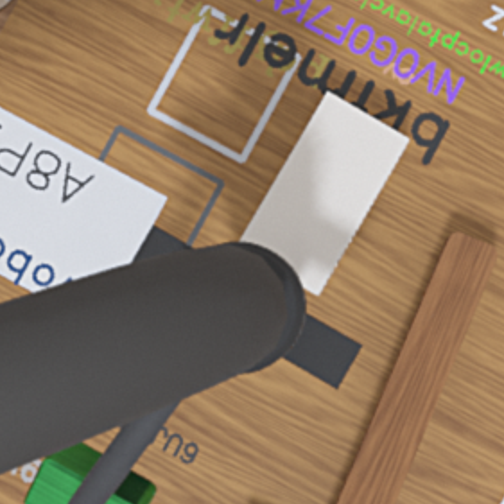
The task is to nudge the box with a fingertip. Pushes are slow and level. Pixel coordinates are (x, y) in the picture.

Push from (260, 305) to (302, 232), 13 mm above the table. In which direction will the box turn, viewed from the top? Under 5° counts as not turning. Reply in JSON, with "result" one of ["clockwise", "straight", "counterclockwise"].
{"result": "straight"}
